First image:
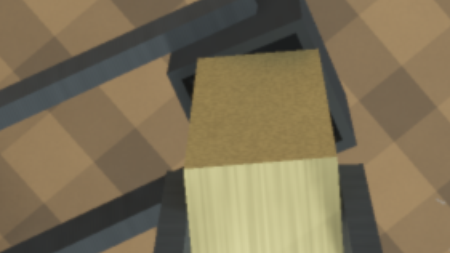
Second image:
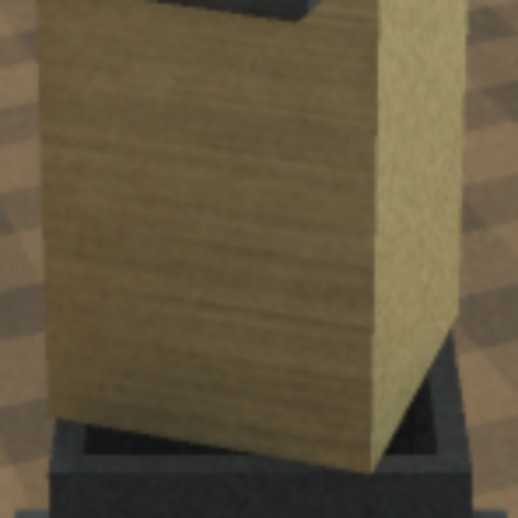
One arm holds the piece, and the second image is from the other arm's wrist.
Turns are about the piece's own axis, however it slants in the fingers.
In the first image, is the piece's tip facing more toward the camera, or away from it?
Away
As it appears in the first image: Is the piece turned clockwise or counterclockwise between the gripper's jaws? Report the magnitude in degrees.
Counterclockwise, 2.8°
